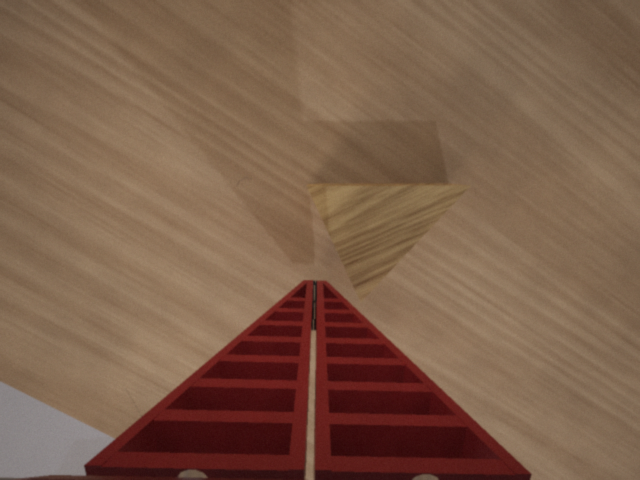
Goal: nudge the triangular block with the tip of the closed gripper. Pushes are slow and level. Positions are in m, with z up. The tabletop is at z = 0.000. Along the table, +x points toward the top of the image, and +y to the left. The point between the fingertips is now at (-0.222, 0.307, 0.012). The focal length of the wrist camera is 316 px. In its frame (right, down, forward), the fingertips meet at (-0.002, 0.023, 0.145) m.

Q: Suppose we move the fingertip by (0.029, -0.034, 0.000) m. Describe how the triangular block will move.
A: It slides, and turns counterclockwise by about 40° (seen from above).

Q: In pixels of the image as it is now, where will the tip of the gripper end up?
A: (391, 227)

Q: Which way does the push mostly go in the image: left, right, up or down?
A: right

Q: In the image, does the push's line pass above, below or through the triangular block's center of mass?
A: Below it

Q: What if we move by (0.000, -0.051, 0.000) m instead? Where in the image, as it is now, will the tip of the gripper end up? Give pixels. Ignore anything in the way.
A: (426, 290)

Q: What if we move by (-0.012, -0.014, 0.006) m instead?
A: (346, 319)

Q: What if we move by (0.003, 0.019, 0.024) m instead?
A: (265, 306)
